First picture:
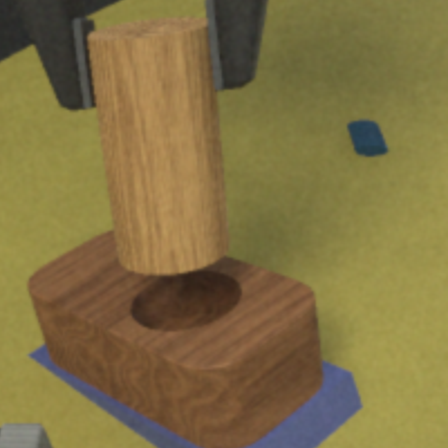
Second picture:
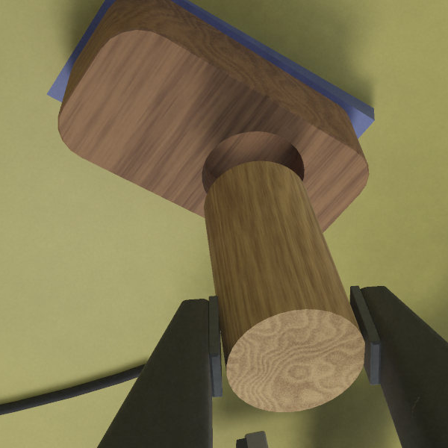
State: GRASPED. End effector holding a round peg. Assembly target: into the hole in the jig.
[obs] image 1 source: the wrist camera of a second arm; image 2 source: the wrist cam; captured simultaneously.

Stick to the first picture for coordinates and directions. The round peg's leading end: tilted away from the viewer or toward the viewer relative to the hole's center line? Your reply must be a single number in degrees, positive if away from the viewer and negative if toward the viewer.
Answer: -2.7
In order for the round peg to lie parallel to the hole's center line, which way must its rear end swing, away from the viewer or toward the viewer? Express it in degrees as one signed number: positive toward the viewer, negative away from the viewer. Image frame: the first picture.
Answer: 2.7
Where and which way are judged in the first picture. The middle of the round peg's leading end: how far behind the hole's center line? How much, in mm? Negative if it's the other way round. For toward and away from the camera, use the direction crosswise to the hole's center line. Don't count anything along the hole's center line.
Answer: 0.3
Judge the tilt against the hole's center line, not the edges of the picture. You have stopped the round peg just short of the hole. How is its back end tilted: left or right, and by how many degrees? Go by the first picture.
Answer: Right, 3.9°
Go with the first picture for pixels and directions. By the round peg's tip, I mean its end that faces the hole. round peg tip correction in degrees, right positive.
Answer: 3.9
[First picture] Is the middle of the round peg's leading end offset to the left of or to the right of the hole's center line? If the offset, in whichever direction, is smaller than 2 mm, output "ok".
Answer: ok
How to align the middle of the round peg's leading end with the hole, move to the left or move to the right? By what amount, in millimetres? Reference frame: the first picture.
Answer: right, 0.4 mm
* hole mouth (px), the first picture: (185, 299)
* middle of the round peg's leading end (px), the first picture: (173, 249)
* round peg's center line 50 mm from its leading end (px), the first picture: (152, 59)
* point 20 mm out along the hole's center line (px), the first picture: (172, 233)
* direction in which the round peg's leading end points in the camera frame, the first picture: [0.03, 0.82, 0.58]
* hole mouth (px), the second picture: (253, 175)
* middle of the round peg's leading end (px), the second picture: (256, 206)
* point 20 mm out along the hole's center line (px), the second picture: (259, 217)
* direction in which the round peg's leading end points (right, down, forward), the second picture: [-0.14, -0.50, 0.86]
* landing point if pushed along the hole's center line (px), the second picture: (251, 174)
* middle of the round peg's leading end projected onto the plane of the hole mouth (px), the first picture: (184, 299)
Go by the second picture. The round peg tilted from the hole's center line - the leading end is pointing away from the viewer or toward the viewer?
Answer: away
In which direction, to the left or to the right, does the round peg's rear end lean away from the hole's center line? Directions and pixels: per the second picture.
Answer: right
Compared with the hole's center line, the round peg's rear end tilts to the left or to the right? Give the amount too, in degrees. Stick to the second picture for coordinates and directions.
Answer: right, 3.4°
